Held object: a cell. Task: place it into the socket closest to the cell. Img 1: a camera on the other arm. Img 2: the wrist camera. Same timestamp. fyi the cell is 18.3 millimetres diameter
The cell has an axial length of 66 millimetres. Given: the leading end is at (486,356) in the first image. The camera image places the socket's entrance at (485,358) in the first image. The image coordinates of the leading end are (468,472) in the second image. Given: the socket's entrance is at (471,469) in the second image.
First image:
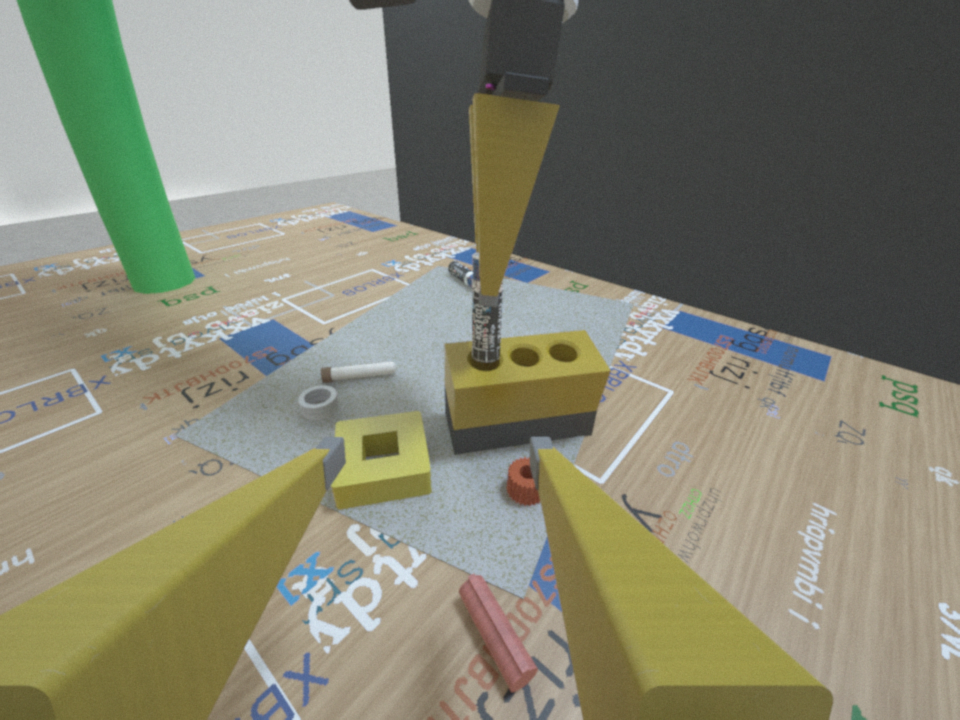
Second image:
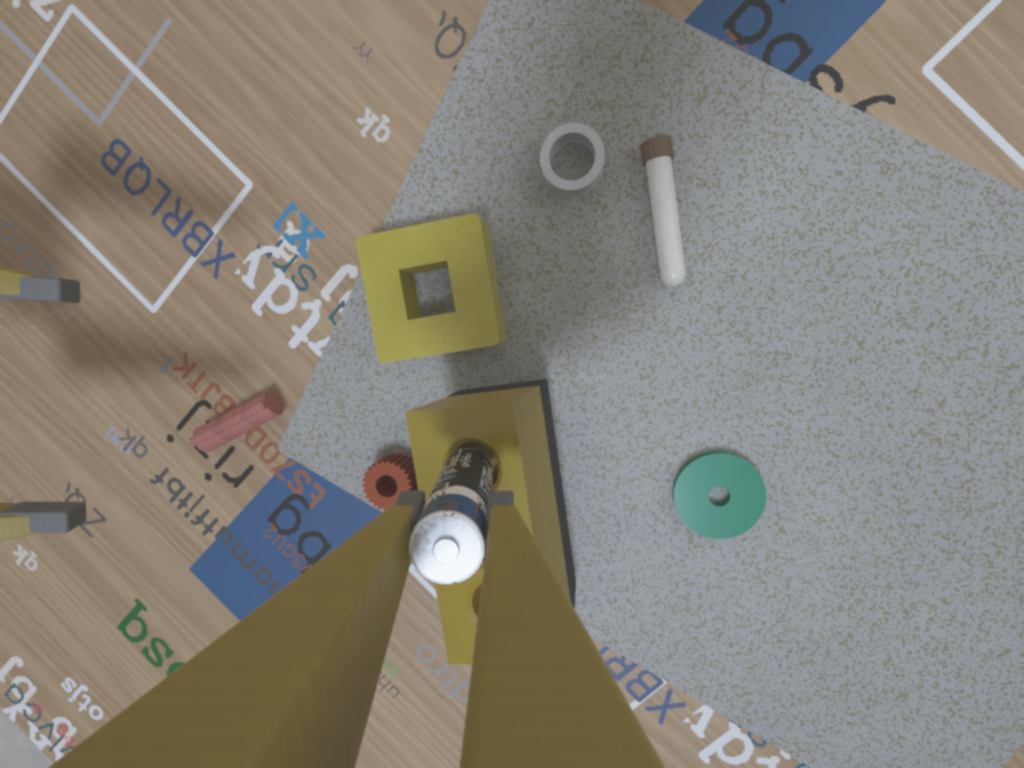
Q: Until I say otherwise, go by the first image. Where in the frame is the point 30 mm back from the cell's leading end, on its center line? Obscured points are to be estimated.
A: (487,312)
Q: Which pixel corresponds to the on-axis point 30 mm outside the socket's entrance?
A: (488,321)
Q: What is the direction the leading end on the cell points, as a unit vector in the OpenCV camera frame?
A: [-0.02, 0.91, 0.42]
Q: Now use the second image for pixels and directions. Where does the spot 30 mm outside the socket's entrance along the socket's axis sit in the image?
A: (436,496)
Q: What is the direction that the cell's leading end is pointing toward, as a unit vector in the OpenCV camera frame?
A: [0.00, -0.13, 0.99]
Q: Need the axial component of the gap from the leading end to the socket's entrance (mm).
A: 2.6 mm
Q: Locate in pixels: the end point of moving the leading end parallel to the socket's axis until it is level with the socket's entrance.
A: (471,470)
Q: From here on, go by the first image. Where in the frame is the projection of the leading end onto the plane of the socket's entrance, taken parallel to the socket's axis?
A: (485,359)
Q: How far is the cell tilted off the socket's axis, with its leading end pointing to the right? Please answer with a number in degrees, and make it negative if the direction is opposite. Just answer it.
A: 2.8
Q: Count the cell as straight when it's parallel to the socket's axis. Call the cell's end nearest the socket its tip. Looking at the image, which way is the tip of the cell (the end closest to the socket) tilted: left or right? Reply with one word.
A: right
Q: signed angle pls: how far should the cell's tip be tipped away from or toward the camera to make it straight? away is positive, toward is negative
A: +16.9°
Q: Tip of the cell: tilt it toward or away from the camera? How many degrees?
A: Away, 16.9°
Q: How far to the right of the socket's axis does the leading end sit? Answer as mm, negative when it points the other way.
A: 0.4
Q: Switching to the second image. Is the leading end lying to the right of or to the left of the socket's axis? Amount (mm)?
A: left, 0.3 mm
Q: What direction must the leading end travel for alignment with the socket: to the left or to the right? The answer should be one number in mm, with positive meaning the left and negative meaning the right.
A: -0.3
